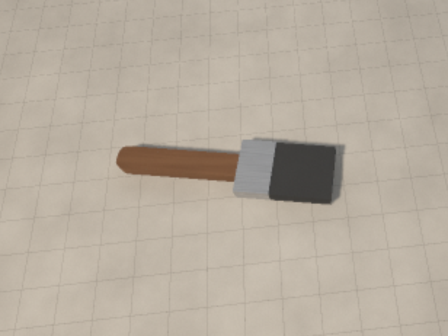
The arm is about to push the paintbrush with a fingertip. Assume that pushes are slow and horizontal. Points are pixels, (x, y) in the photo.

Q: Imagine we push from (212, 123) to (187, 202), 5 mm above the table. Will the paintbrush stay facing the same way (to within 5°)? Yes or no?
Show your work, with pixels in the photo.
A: In the photo, it goes mostly down.
The center of mass is at (243, 168).
The push's line passes left of the center of mass.
Pushing down, left of the center of mass, turns it counterclockwise.
Answer: No
